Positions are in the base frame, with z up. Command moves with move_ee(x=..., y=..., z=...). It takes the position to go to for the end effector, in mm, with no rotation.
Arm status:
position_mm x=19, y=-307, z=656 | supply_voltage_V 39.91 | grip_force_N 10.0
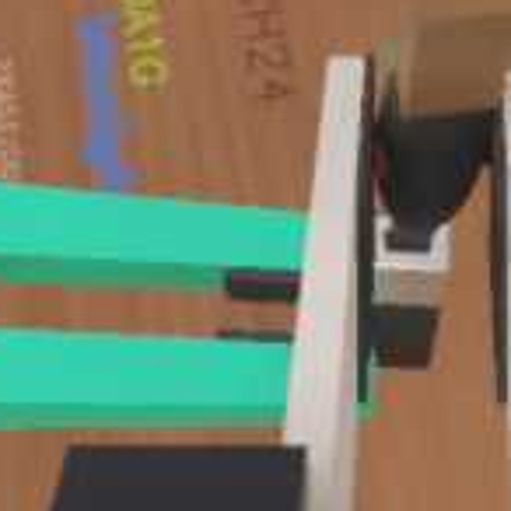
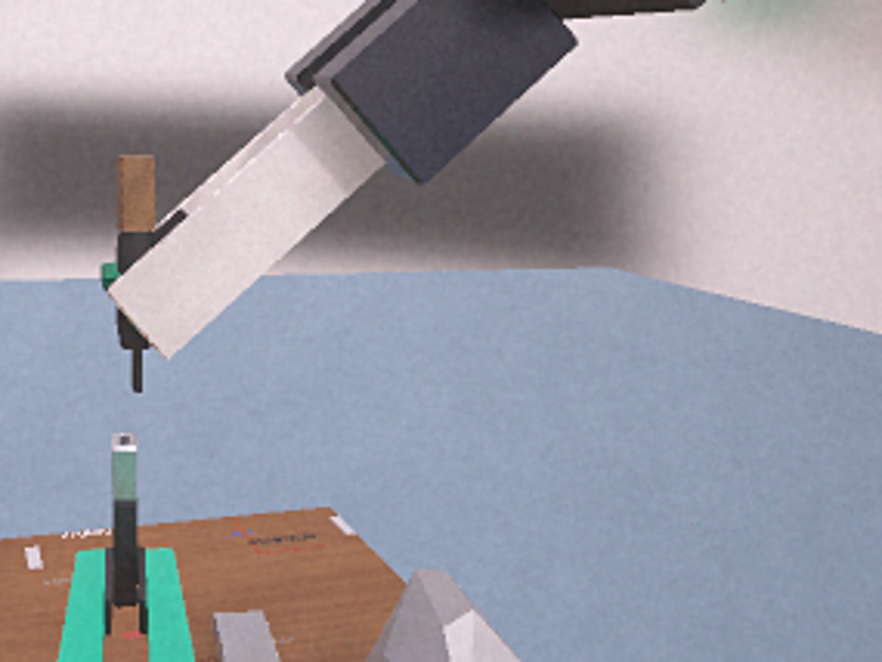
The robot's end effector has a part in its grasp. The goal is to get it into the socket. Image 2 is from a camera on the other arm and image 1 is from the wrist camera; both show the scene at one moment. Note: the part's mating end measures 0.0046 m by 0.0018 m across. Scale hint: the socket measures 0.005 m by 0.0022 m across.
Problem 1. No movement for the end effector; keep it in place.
move_ee(x=19, y=-307, z=656)
